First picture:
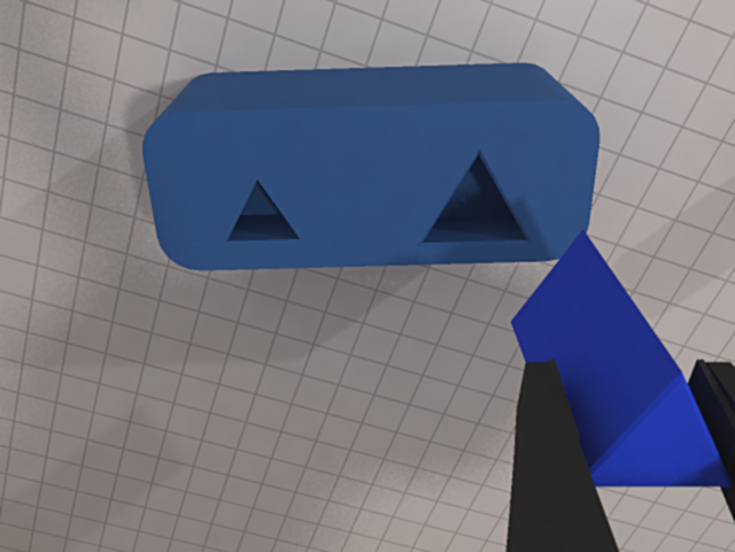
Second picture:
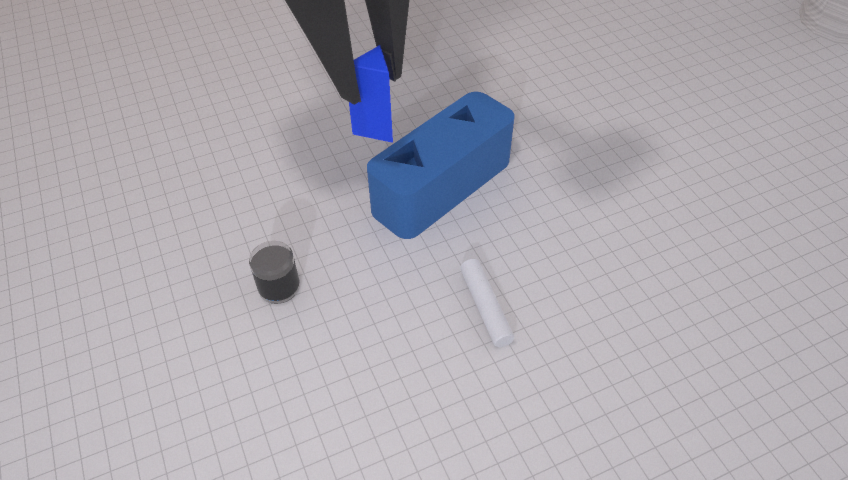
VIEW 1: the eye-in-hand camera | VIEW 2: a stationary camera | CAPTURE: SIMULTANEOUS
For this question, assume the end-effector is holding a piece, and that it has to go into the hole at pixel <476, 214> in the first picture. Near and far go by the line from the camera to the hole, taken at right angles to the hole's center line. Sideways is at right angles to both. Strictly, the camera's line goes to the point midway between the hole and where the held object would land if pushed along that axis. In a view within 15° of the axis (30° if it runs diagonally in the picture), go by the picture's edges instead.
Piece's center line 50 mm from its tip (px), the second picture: (371, 69)

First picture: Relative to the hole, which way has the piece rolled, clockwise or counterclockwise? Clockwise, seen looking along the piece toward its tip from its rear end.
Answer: Clockwise

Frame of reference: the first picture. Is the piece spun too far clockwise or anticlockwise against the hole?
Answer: clockwise
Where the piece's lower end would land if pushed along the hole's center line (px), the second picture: (379, 162)
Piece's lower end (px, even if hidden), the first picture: (572, 290)
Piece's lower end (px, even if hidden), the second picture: (376, 131)
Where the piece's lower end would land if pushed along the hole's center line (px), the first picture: (544, 239)
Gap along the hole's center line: 29 mm

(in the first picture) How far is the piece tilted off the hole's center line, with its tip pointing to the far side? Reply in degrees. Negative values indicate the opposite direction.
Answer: 0

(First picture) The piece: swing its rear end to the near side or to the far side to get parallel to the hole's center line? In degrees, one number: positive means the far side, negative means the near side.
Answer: 0
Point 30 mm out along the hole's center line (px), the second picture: (405, 121)

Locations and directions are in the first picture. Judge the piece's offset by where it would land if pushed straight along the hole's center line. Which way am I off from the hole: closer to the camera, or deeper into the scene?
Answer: Deeper into the scene.

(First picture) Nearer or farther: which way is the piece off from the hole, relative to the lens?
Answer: Farther
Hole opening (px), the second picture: (406, 154)
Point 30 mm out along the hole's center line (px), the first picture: (495, 264)
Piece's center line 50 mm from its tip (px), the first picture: (648, 426)

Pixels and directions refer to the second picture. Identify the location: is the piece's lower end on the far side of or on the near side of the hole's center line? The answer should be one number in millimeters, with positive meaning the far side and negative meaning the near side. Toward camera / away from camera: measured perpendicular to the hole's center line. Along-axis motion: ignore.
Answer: -6

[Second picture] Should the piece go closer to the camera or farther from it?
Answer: Farther
